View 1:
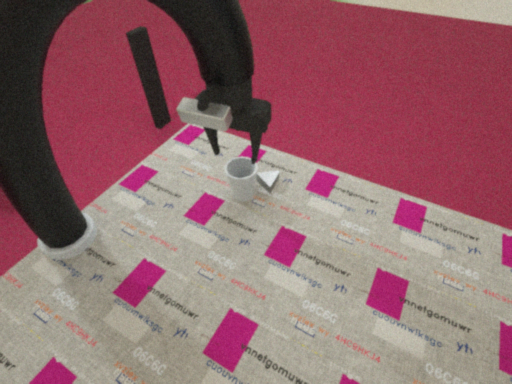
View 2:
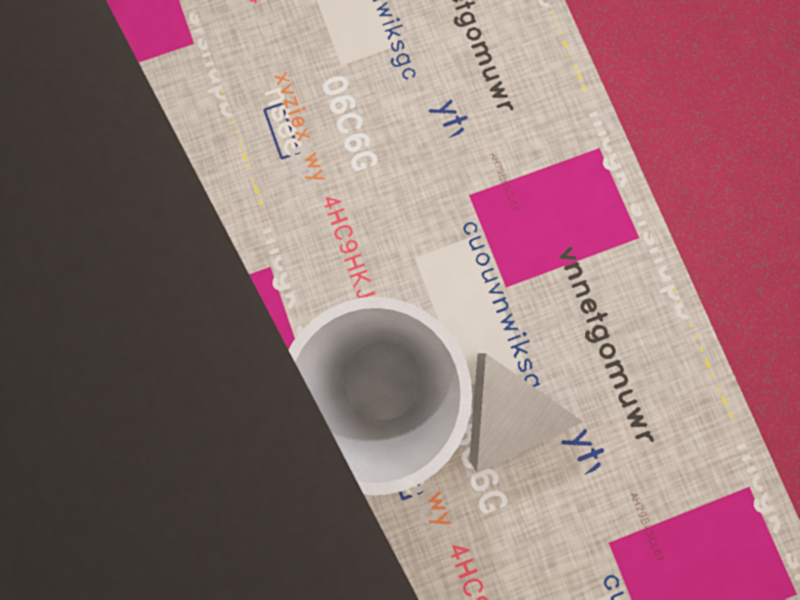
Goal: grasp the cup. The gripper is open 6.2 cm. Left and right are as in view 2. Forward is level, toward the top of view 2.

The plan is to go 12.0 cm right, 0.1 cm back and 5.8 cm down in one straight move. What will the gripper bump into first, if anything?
Nothing
